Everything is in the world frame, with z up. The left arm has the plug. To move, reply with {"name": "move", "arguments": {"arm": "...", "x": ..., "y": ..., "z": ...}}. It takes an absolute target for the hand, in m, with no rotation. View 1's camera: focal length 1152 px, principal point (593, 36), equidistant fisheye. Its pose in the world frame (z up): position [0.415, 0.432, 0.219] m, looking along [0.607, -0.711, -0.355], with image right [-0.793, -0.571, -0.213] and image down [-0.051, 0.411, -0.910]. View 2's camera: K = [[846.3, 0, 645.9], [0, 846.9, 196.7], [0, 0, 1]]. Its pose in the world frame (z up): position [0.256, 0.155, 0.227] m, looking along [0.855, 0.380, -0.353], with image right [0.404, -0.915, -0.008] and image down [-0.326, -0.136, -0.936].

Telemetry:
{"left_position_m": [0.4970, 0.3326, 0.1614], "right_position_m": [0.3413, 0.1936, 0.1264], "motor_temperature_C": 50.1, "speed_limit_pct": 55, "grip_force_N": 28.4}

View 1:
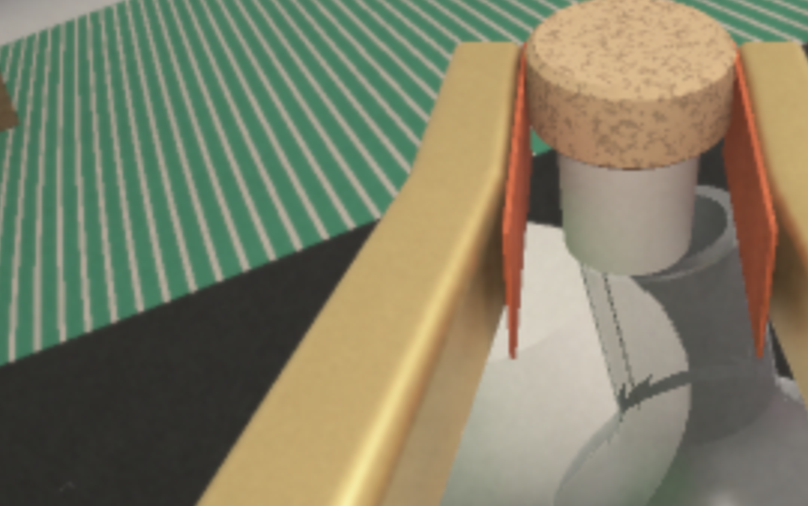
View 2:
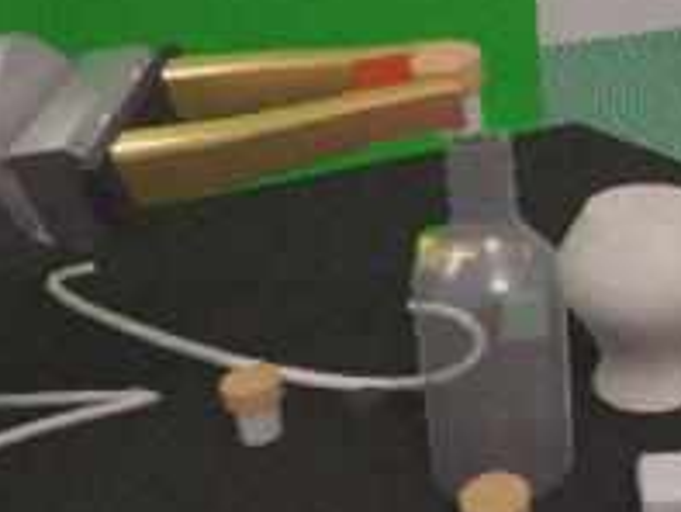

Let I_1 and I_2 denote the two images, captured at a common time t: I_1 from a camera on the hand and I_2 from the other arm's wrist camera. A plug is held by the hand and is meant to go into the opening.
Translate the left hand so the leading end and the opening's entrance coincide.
{"name": "move", "arguments": {"arm": "left", "x": 0.4969, "y": 0.3257, "z": 0.1582}}
